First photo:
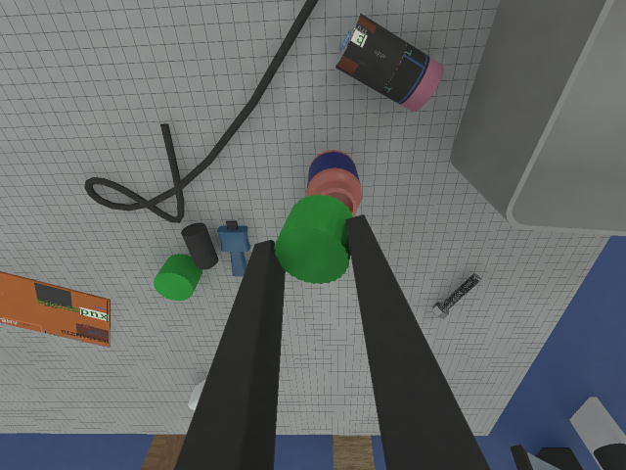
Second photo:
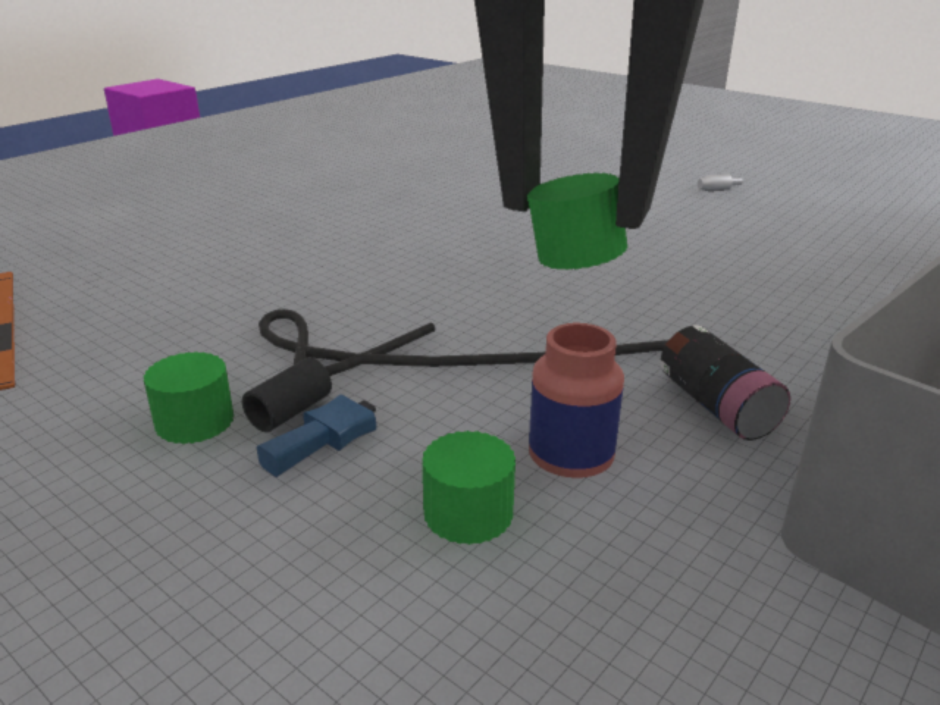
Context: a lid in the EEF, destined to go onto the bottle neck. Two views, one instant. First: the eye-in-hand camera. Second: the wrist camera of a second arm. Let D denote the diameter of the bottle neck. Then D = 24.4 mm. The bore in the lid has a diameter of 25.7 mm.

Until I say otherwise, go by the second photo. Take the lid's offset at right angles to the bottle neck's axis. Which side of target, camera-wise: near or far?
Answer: Far.

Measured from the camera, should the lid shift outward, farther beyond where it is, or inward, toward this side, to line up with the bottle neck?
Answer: Inward

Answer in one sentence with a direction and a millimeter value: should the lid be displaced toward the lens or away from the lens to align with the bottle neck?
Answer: It should be displaced 10.5 mm toward the lens.

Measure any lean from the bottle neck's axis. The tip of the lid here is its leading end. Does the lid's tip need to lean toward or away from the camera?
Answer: It needs to lean away from the camera.

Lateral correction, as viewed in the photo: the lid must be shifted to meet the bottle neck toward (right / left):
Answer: Right

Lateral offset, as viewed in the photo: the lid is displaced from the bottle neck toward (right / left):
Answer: Left

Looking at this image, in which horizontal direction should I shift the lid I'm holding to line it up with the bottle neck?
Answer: To the right.

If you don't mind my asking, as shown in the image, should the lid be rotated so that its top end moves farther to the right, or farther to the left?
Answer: Its top end should move 12° farther to the right.

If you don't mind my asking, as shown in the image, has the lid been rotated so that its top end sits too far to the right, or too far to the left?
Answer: Its top end sits 12° too far to the left.

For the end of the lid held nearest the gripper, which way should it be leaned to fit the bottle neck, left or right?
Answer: right
